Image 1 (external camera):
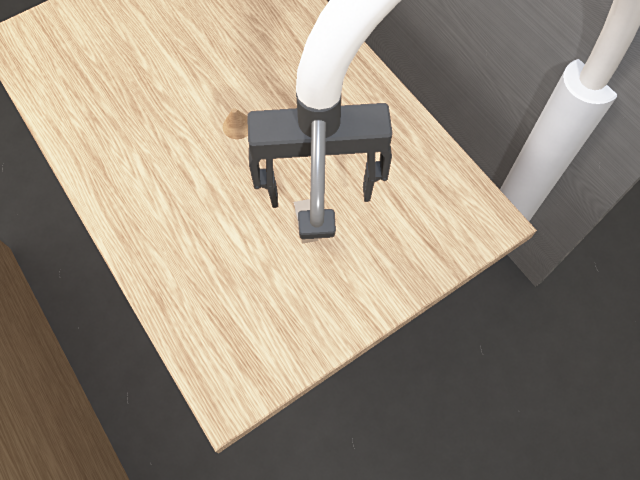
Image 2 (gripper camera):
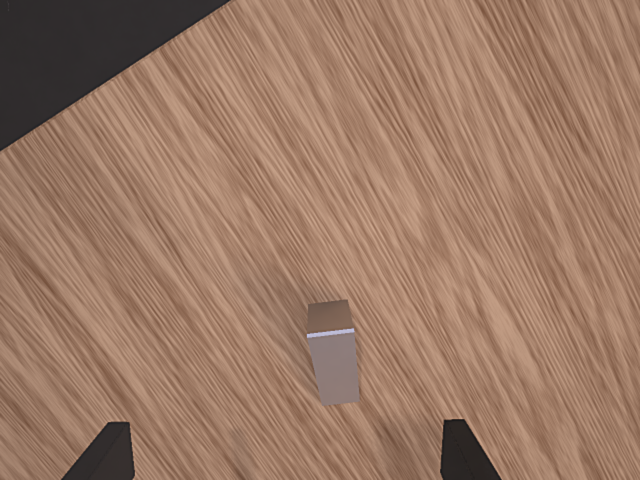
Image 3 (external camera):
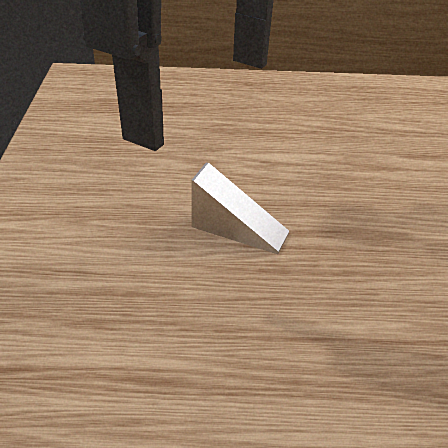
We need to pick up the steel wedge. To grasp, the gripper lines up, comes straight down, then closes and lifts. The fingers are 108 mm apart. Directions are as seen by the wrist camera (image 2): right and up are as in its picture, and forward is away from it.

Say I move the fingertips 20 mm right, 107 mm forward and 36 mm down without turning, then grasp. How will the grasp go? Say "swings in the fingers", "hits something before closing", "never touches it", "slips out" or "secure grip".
never touches it

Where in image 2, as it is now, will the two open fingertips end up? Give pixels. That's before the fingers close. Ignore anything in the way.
[244, 421] and [424, 419]

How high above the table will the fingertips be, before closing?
12 mm

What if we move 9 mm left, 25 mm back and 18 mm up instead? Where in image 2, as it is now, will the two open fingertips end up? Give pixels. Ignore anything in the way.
[64, 428] and [435, 425]

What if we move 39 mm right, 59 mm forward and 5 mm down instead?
[266, 399] and [487, 398]

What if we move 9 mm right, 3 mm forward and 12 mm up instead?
[160, 412] and [463, 410]

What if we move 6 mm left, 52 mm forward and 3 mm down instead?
[168, 401] and [397, 399]

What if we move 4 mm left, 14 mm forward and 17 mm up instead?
[138, 387] and [421, 385]

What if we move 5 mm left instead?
[118, 448] and [427, 446]

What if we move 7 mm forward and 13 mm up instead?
[141, 404] and [436, 401]
